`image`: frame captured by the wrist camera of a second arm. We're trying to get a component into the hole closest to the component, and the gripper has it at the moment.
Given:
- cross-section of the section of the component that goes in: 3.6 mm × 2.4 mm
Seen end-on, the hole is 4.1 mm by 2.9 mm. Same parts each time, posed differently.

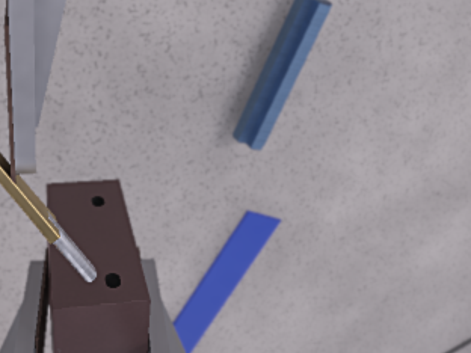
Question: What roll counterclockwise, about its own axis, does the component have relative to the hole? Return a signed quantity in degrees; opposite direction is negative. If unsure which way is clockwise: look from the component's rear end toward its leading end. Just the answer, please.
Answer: +6

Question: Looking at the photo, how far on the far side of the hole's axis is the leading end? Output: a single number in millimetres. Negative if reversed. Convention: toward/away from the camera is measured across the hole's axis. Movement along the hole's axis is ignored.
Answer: -5

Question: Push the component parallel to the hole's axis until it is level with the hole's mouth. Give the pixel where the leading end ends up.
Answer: (90, 300)

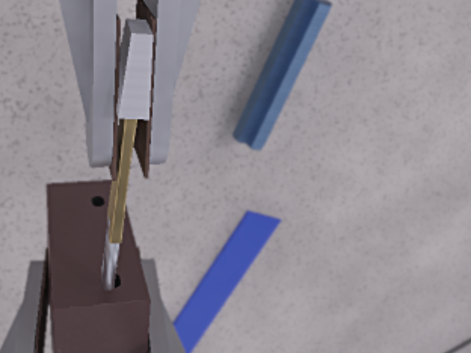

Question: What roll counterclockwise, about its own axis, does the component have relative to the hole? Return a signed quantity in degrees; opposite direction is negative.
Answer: -2

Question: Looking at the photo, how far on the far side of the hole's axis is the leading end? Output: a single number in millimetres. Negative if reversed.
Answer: -3

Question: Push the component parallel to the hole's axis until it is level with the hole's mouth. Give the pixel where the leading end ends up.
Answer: (107, 289)

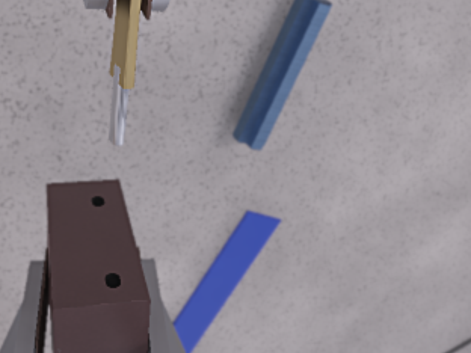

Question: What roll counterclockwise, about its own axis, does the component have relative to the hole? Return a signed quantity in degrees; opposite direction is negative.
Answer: +15

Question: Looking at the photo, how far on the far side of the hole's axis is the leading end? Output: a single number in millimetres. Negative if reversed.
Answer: +6

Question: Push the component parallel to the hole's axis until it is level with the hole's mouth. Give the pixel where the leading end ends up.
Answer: (112, 259)
